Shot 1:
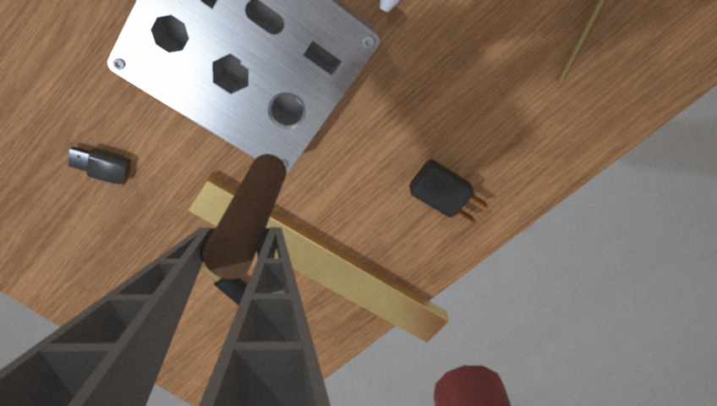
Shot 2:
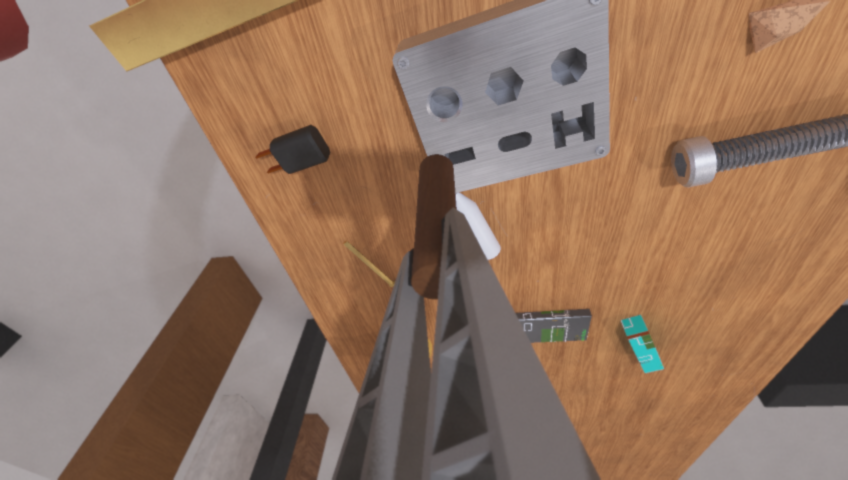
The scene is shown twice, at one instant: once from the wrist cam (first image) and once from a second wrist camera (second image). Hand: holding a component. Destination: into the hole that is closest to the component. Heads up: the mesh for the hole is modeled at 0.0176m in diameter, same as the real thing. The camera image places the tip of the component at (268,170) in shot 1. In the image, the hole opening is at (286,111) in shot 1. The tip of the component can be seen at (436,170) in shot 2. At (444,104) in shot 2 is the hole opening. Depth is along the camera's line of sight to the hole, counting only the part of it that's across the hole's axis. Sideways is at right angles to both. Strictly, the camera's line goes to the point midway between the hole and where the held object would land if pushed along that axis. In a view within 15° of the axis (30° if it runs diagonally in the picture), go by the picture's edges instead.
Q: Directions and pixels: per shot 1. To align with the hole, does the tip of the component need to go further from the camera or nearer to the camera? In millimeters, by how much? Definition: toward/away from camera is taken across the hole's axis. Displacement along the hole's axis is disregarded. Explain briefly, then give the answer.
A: Shot 1: tip at (268,170), hole at (286,111)
Shot 2: tip at (436,170), hole at (444,104)
Let g be the gap along the axis, d the offset away from shot 1's camera, and s the offset to the right in shot 1
s ≈ 0.7 mm
In shot 1 it looks 25.5 mm out along the axis: 0.32 g + 0.95 d = 25.5
In shot 2 it looks 26.1 mm out along the axis: 0.37 g - 0.76 d + 0.53 s = 26.1
Solving: g = 73.7 mm, d = 2.0 mm
Final answer: 2.0 mm nearer
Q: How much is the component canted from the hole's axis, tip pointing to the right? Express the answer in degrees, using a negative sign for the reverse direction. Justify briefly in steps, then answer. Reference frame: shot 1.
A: Tip at (268,170)
50 mm back along its center line: (239,231)
If it were straight, that would be at (248,232)
The difference has a component of 8.6 px to the left
At about 3.1 px/mm, that's 8.6 / 3.1 = 2.8 mm
Its rear end leans asin(2.8 / 50) = 3° that way, so its tip points to the right
Final answer: 3
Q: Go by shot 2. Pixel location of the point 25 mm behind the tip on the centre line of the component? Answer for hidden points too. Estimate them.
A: (436,202)
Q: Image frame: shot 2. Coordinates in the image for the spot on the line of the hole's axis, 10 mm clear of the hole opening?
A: (443,112)
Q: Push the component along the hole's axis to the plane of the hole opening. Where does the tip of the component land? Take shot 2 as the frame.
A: (441,102)
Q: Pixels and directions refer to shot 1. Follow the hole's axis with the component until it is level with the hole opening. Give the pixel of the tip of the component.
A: (287,115)
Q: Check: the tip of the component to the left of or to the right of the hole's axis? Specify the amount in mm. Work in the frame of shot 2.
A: 1.7 mm left
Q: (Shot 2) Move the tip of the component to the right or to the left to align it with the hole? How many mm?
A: 1.7 mm right
